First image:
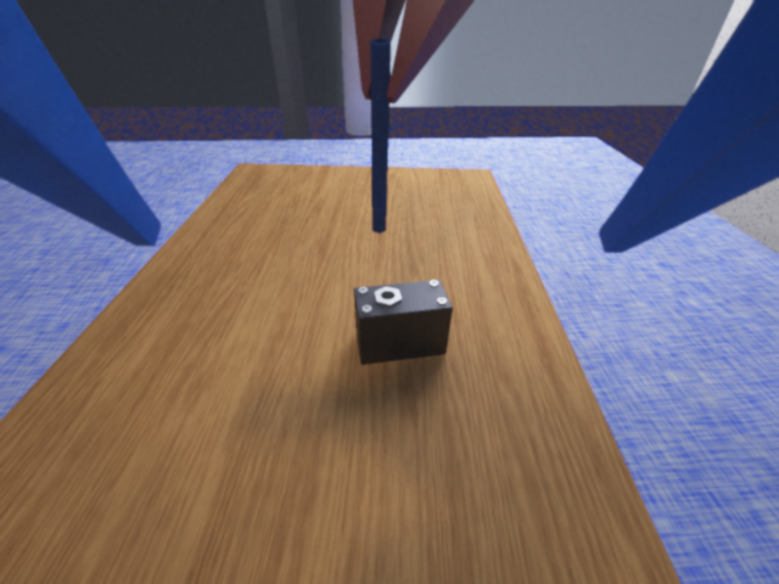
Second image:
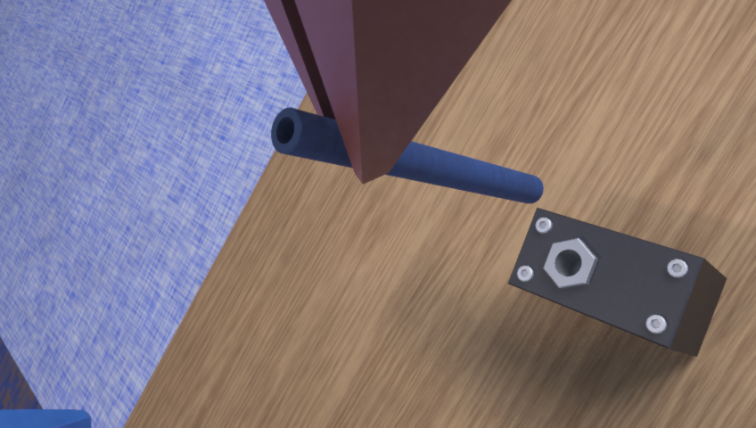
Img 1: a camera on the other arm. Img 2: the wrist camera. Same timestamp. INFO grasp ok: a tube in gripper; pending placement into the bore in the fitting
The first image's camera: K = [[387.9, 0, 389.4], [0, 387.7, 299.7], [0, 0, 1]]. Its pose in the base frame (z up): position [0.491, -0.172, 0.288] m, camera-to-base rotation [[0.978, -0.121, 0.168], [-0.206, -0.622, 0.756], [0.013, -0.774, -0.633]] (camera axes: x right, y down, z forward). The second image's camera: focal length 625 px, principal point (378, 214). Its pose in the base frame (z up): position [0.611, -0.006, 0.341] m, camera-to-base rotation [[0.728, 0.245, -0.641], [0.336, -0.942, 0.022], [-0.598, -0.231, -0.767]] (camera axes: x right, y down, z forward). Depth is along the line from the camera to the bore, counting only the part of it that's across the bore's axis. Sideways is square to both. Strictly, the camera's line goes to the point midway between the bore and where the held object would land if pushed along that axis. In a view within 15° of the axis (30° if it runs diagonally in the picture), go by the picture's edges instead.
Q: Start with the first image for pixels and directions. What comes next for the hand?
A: Swing the tube's rear end 9.0 deg farther from the camera, pivoting on its tip. Move the tube 5.3 mm right and 14.0 mm closer to the camera. Then slide it straight in.
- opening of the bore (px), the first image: (387, 295)
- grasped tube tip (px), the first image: (379, 228)
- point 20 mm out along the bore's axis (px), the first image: (388, 267)
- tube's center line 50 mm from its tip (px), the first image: (379, 143)
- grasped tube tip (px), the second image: (530, 189)
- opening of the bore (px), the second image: (568, 262)
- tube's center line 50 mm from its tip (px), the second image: (425, 164)
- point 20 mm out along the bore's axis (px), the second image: (543, 251)
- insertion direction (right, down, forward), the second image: [0.60, 0.23, 0.77]
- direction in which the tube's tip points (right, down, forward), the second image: [0.66, 0.08, 0.75]
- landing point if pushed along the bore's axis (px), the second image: (575, 218)
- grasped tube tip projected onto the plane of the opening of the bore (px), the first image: (379, 281)
